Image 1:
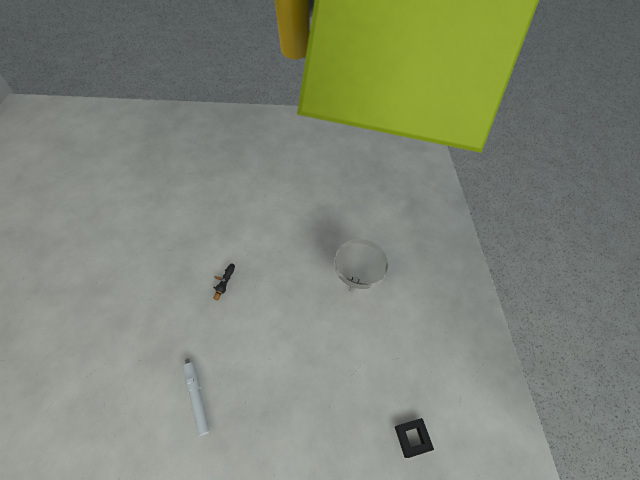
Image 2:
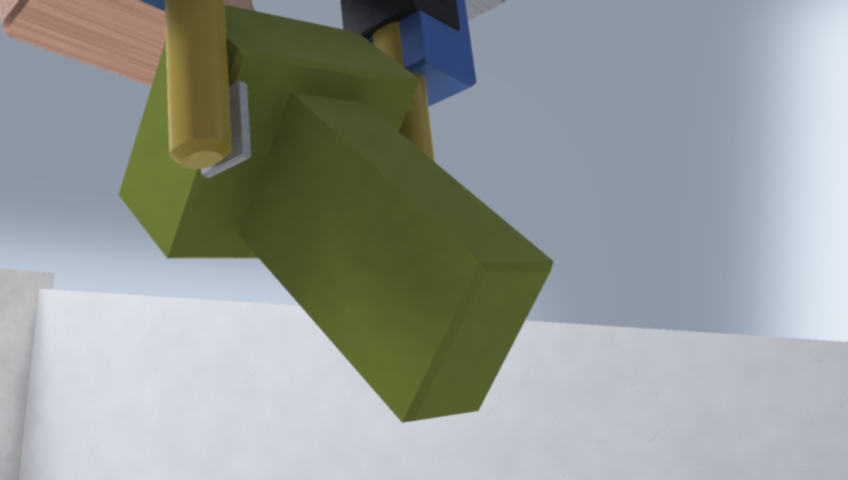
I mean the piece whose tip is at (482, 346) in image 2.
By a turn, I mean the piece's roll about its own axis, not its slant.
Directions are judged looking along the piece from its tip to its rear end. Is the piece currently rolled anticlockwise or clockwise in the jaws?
anticlockwise
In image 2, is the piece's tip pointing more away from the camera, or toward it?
toward
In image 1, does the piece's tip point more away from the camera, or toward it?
away
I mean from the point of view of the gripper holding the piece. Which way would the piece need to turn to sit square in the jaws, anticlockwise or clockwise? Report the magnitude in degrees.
11.0 degrees anticlockwise
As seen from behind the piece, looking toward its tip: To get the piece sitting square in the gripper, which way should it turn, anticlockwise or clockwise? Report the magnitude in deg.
11.0 degrees anticlockwise
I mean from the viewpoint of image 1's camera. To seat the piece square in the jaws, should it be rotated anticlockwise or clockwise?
anticlockwise
